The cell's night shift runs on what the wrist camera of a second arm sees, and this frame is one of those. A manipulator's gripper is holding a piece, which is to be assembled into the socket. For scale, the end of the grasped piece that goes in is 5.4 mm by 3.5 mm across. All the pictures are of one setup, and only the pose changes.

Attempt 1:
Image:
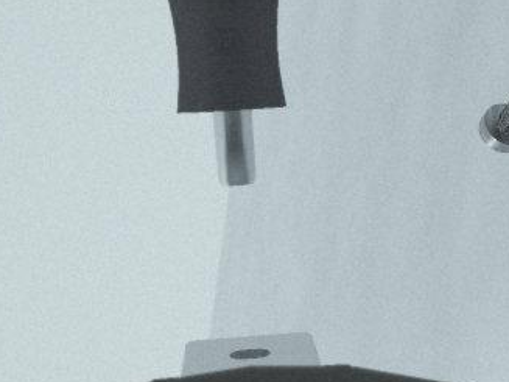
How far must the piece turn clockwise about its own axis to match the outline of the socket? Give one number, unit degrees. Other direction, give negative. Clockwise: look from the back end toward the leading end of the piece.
0
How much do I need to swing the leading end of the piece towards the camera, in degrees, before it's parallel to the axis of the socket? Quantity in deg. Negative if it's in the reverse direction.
0
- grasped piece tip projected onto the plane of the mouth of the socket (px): (250, 354)

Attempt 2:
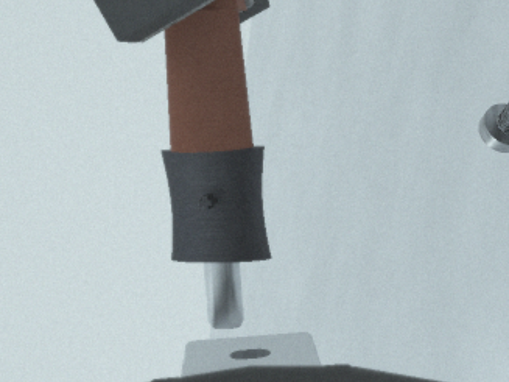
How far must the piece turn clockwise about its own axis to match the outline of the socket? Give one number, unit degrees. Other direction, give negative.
-16
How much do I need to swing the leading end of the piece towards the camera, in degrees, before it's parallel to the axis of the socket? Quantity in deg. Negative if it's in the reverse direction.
0
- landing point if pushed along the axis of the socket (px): (228, 353)
